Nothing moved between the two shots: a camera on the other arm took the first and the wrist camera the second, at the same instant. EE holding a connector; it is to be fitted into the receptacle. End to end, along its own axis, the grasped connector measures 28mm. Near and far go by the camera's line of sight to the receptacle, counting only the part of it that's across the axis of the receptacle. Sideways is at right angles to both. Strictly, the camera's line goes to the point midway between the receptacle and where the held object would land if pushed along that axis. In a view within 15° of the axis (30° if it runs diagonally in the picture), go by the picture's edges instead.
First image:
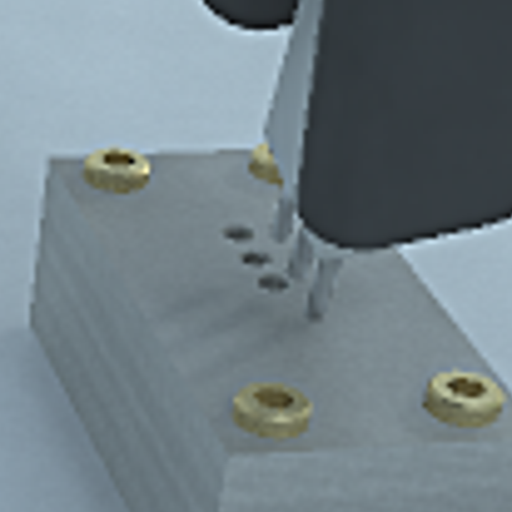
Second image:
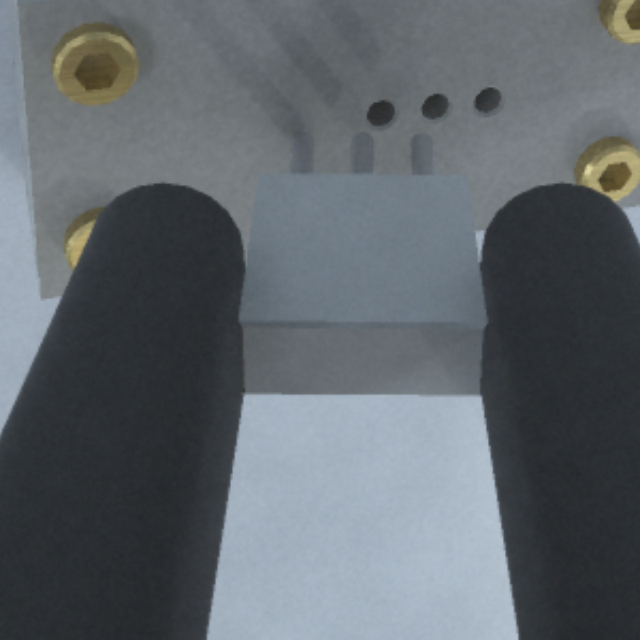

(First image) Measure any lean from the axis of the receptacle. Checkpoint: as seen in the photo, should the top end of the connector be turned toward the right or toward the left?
left

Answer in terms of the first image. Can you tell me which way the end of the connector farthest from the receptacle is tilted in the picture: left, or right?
Right

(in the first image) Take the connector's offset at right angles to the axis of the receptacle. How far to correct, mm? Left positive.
4.1 mm

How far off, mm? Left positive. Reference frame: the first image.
-4.1 mm

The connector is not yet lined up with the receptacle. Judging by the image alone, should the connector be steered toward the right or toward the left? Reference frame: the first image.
Toward the left

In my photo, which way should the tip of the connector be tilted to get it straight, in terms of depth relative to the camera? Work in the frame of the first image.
Toward the camera

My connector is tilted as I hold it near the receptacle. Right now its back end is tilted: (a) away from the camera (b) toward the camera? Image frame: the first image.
b

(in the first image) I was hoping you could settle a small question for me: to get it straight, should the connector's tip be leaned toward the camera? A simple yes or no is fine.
Yes

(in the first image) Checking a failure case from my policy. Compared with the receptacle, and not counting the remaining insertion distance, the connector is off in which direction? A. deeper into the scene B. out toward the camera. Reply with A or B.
B

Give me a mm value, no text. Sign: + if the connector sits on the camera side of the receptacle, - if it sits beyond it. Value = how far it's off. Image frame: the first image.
6.3

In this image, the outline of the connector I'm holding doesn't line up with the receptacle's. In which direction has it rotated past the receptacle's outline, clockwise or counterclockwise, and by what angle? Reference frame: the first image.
Counterclockwise, 2°.
